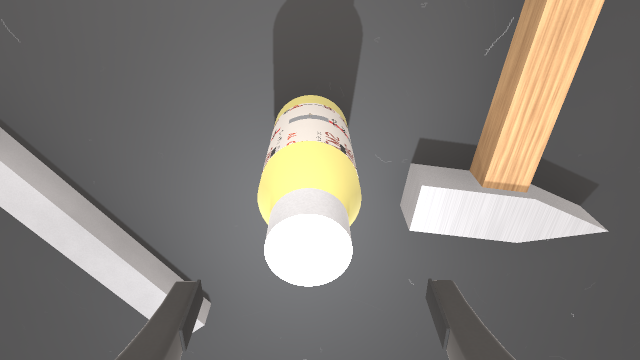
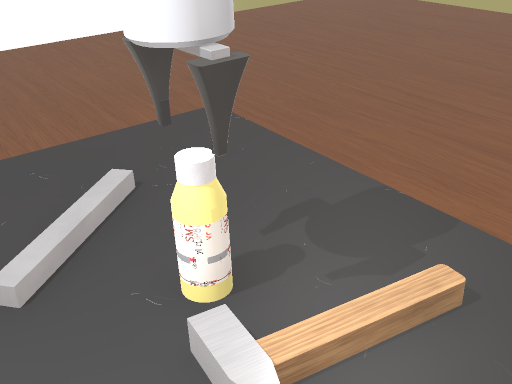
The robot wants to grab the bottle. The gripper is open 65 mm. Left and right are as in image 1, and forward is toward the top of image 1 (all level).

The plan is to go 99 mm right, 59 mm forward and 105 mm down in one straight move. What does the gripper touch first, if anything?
The bottle
